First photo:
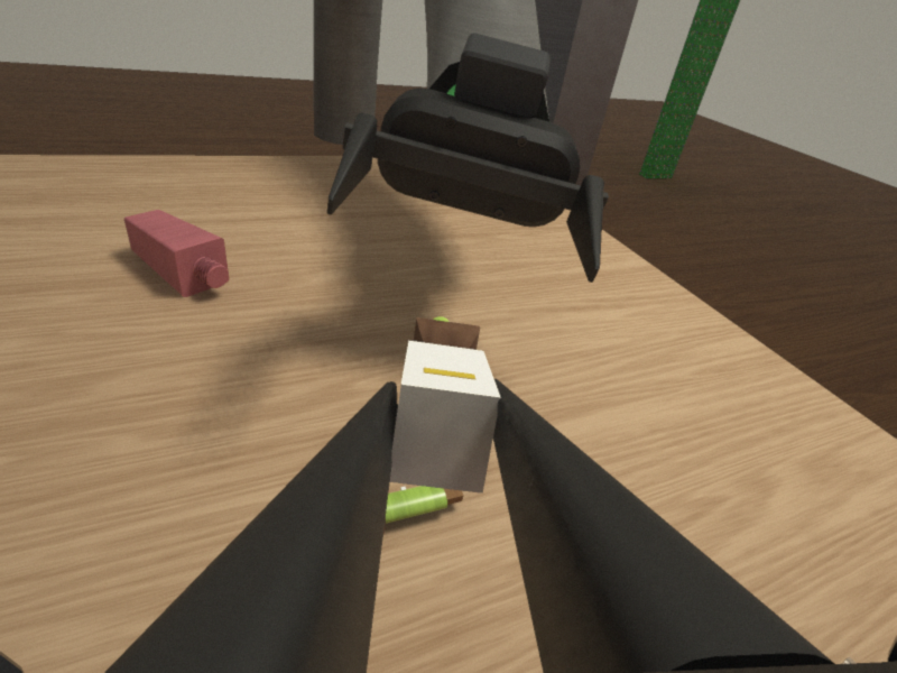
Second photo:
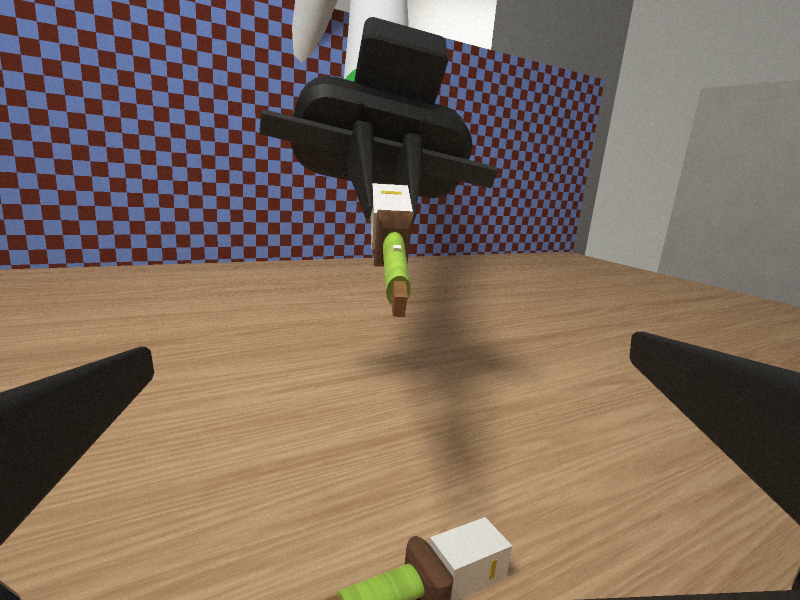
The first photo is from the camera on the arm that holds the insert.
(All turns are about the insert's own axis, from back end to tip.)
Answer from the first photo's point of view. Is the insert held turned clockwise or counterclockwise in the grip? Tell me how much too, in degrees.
clockwise, 9.9°
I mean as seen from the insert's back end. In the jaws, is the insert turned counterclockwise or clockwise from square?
clockwise
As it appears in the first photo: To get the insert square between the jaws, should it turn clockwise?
no
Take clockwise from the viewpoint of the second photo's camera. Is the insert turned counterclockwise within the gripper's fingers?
yes
